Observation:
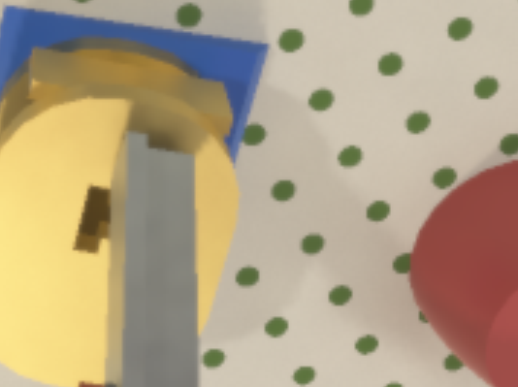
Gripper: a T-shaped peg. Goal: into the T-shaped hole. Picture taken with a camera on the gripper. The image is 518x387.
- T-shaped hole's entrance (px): [118, 224]
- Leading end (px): [154, 159]
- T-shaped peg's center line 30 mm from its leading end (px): [154, 350]
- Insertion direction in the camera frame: [0.01, -0.36, 0.93]
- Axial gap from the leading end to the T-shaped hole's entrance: 2.2 mm
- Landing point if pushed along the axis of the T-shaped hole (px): [153, 151]

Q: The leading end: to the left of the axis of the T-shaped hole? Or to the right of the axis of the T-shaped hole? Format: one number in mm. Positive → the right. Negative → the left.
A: 6.4

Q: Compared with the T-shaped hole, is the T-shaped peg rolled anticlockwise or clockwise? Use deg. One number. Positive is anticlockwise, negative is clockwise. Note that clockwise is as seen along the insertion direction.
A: 0.6

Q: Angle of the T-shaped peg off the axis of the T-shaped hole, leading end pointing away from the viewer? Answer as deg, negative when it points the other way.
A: -23.1

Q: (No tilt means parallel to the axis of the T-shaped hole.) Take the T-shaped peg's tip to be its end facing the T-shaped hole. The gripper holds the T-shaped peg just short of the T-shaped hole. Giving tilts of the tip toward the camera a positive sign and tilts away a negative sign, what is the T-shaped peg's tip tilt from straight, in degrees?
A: +23.1°

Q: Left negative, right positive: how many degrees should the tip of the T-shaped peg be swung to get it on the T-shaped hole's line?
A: -6.5°

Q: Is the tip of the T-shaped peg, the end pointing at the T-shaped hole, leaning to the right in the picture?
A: Yes

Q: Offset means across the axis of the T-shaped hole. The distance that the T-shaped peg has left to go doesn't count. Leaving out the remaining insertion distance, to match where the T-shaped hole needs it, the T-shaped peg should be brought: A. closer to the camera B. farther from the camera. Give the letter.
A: B

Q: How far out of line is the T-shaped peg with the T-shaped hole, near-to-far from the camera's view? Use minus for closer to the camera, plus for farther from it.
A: -11.3 mm
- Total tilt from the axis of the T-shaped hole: 23.9°
